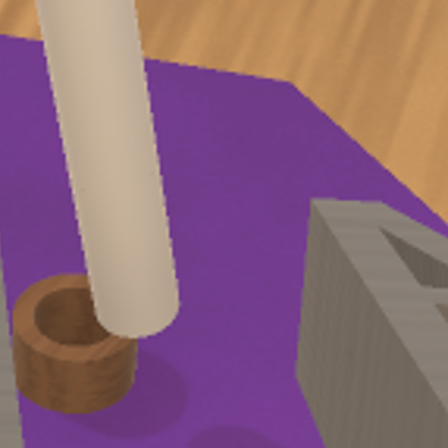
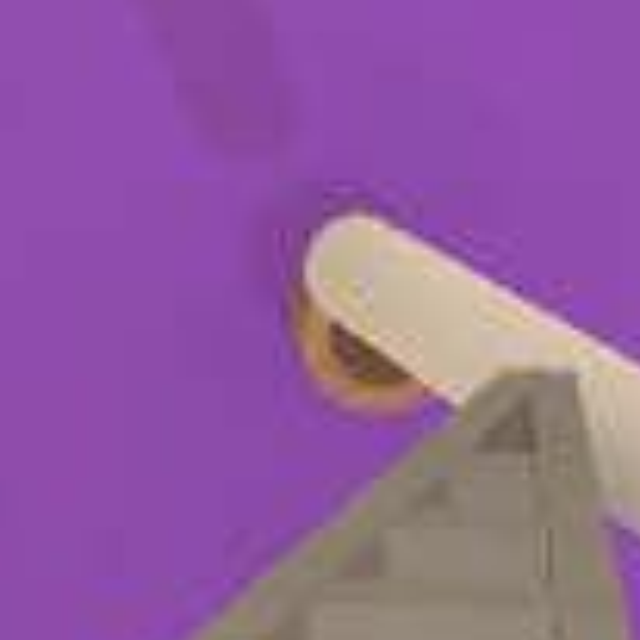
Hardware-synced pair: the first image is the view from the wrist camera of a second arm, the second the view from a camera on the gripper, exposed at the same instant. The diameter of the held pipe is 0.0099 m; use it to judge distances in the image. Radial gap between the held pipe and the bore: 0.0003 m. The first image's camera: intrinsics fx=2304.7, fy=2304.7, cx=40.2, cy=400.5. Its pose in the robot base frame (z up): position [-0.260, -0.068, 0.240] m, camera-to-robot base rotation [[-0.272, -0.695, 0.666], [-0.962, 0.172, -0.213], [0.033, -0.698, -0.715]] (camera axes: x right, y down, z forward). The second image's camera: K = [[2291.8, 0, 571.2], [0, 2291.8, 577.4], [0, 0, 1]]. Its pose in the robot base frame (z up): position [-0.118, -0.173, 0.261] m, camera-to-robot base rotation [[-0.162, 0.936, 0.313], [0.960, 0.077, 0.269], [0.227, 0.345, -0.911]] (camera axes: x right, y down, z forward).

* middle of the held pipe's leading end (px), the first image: [137, 305]
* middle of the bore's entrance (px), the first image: [76, 316]
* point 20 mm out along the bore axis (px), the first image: [83, 190]
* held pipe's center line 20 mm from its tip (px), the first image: [116, 185]
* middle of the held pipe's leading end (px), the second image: [356, 268]
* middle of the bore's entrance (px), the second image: [382, 336]
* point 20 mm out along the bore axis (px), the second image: [416, 392]
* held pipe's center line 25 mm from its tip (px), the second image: [457, 332]
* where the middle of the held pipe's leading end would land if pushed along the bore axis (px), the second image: [344, 249]
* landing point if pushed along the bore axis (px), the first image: [133, 354]
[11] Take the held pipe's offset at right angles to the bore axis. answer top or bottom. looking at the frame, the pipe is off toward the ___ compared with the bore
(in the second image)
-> top
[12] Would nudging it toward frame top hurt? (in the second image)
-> Yes
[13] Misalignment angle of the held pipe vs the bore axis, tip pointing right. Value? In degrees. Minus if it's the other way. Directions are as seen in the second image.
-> -11
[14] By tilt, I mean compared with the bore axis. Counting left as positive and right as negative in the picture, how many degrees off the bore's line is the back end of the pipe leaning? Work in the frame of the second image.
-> -11°
